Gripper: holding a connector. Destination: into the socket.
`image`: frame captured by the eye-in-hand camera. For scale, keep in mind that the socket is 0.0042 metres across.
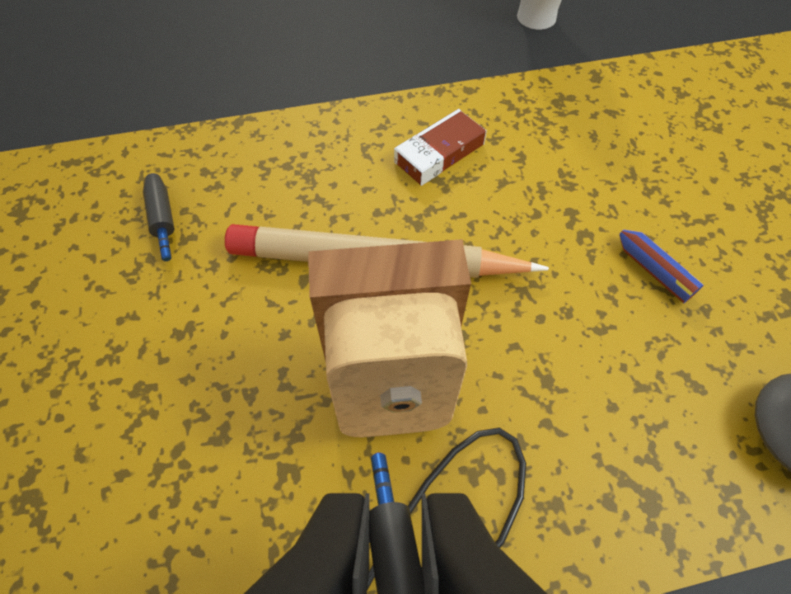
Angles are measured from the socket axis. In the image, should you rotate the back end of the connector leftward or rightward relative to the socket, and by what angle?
Leftward, 5°
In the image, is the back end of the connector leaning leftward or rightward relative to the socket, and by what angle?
Rightward, 5°
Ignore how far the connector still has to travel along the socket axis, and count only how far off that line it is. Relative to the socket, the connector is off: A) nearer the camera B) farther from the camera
A
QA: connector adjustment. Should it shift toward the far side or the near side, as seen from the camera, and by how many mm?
Far side, 10.4 mm
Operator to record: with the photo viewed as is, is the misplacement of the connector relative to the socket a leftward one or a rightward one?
Leftward
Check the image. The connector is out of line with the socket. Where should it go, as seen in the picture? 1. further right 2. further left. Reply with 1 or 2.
1
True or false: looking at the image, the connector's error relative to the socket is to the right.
False
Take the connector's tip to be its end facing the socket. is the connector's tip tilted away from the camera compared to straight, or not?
yes
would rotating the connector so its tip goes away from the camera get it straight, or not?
no
